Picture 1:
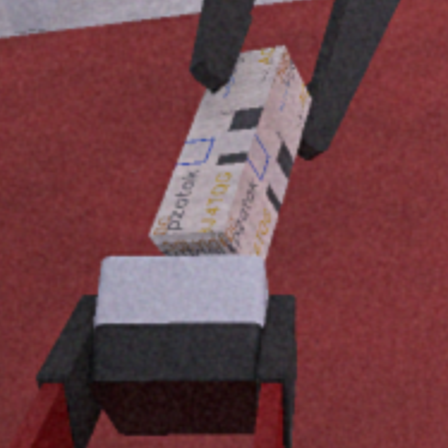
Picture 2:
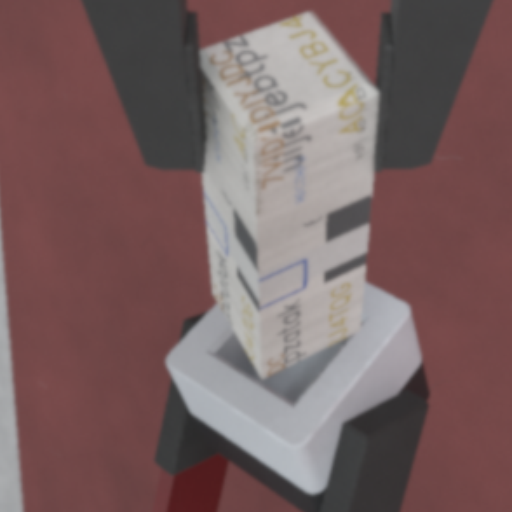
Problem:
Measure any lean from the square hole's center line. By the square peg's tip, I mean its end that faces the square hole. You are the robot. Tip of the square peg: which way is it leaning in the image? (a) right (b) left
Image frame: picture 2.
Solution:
b

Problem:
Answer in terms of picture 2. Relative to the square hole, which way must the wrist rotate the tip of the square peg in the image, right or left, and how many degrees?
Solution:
Right, 11 degrees

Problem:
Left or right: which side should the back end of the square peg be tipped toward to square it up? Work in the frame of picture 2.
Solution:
Left

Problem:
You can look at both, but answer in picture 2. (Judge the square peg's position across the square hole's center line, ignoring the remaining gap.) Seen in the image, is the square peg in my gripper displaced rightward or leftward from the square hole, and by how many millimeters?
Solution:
Rightward, 1 mm

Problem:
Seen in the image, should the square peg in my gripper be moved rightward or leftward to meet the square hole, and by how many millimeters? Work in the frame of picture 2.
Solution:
Leftward, 1 mm

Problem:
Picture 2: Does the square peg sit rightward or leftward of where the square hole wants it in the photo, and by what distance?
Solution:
Rightward, 1 mm

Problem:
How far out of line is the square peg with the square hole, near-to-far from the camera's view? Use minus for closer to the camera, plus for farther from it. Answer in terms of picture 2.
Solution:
-2 mm

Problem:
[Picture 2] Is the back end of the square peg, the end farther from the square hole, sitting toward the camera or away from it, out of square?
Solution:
Toward the camera

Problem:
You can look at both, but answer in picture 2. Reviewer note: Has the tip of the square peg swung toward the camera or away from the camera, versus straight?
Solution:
The tip has swung 8° away from the camera.

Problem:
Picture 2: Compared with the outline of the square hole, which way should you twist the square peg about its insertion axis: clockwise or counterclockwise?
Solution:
Twist it counterclockwise.

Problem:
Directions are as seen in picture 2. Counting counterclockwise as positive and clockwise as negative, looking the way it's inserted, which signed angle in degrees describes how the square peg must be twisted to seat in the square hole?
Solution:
22°

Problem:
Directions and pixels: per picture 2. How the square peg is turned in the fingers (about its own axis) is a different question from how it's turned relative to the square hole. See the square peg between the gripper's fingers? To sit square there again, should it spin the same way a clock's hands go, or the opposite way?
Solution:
It should spin the same way as a clock's hands, by 28°.
